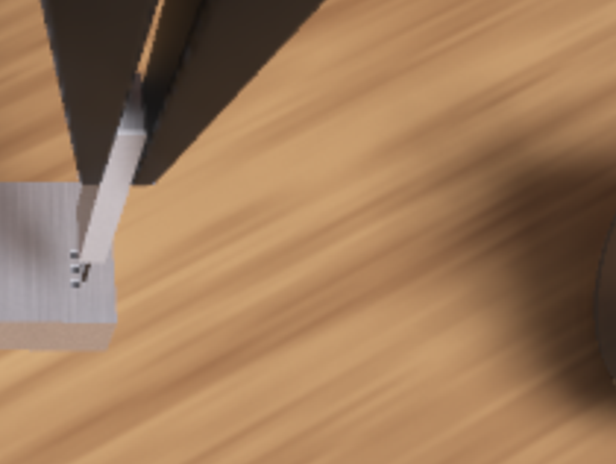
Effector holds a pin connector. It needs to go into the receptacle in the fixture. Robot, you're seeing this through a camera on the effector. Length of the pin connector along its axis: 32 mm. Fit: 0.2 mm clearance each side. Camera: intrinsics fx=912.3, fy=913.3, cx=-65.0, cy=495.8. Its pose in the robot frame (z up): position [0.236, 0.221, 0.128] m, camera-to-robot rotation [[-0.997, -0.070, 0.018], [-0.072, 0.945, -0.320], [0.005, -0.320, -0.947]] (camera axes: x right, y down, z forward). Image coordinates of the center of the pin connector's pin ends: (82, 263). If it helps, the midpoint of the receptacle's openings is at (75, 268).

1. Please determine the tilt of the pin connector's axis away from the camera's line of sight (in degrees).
34
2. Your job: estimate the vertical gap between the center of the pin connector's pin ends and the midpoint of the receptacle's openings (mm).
6.6
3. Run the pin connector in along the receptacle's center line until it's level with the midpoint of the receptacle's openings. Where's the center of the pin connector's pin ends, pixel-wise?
(75, 288)
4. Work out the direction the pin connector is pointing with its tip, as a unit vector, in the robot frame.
[0.00, 0.00, -1.00]
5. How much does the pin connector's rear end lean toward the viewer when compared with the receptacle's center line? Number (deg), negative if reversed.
0
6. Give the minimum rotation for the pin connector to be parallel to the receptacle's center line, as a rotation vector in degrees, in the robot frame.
[0, 0, 0]
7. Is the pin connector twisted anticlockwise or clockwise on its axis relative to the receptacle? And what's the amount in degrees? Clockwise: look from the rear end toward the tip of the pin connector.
0°
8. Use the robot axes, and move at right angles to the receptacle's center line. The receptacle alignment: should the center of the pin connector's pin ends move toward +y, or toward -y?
-y
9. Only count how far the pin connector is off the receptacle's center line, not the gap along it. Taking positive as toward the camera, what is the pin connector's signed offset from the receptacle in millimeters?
+3.3 mm
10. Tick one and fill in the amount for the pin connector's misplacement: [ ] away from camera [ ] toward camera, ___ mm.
Toward camera, 3.3 mm
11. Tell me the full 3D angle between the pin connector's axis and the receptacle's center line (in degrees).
0
